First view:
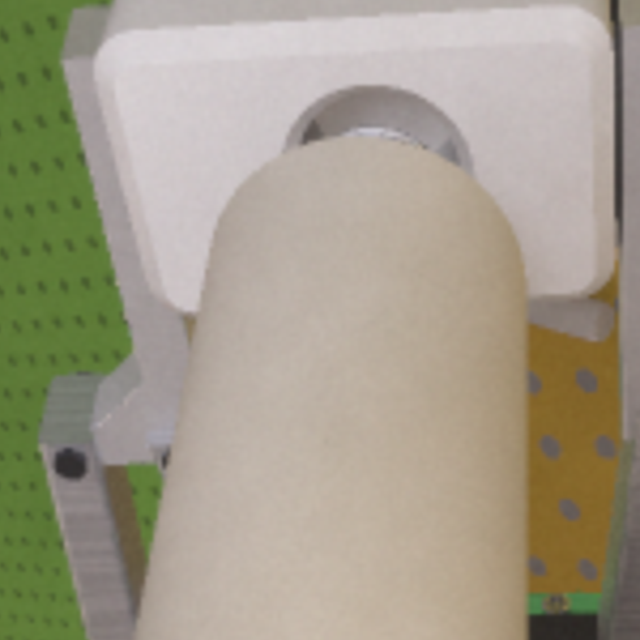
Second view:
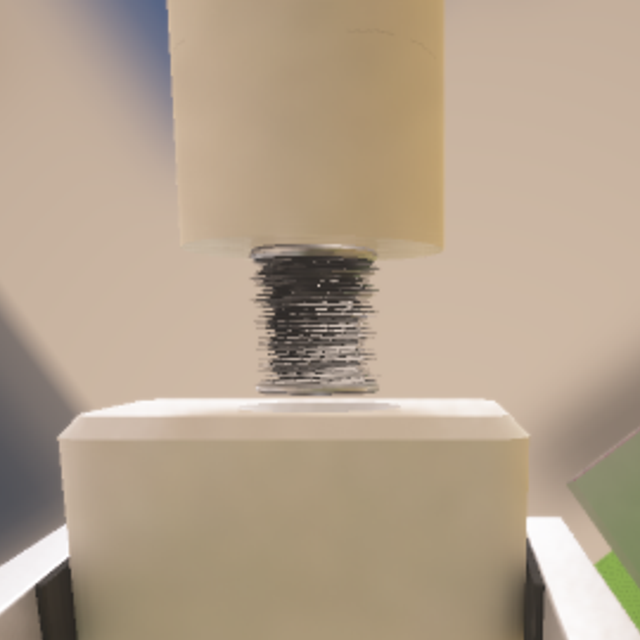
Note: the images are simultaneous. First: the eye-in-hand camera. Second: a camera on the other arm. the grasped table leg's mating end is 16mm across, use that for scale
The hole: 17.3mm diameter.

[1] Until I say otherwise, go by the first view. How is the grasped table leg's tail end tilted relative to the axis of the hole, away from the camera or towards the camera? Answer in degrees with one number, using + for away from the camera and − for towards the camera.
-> 0
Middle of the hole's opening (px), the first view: (377, 177)
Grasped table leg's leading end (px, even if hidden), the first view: (376, 192)
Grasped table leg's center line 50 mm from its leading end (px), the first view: (347, 505)
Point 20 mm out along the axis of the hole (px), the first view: (367, 288)
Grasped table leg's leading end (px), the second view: (318, 392)
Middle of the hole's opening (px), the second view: (319, 406)
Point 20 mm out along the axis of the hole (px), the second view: (315, 239)
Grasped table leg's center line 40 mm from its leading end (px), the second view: (308, 39)
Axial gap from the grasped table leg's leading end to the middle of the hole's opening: 1.8 mm
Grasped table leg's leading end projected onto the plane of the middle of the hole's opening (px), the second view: (318, 406)
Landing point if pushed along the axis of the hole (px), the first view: (377, 183)
